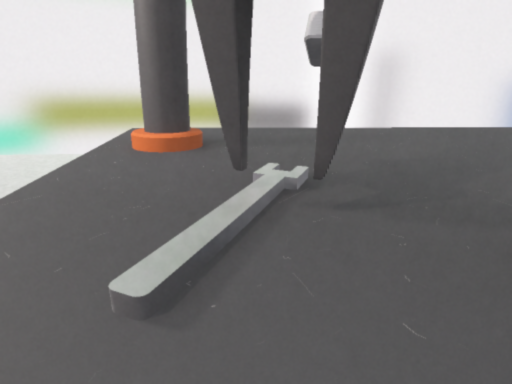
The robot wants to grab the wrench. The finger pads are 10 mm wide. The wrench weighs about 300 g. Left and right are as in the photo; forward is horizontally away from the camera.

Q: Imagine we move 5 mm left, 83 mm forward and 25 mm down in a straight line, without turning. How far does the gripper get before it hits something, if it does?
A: About 52 mm
